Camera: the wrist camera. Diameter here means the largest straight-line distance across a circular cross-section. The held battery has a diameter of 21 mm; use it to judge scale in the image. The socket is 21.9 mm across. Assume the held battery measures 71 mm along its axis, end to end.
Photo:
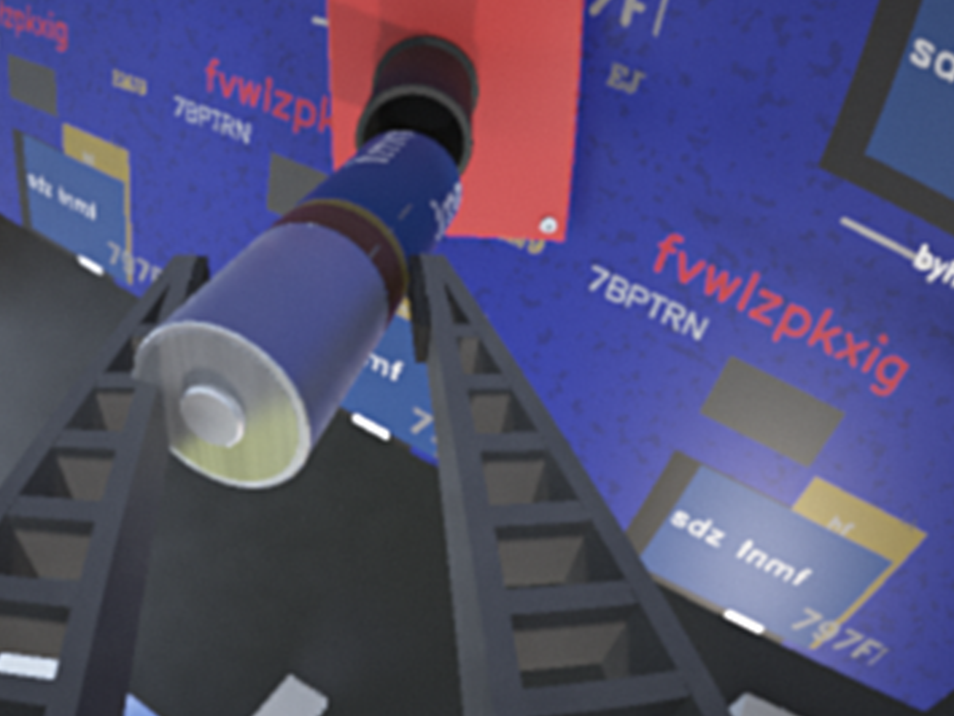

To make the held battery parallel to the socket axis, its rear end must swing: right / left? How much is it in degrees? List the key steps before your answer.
Tip at (405, 186)
50 mm back along its center line: (293, 319)
If it were straight, that would be at (372, 335)
The difference has a component of 81.9 px left
At about 8.14 px/mm, that's 81.9 / 8.14 = 10.1 mm
Its rear end leans asin(10.1 / 50) = 12° that way, so its tip points right
Final answer: Right, 12°

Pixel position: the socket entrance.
(413, 142)

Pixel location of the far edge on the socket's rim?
(403, 189)

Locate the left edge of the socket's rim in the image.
(363, 132)

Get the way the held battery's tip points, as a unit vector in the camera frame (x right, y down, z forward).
[0.36, -0.47, 0.81]

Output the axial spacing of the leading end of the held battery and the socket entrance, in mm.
25.1 mm

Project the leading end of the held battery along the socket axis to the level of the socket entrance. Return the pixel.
(414, 144)
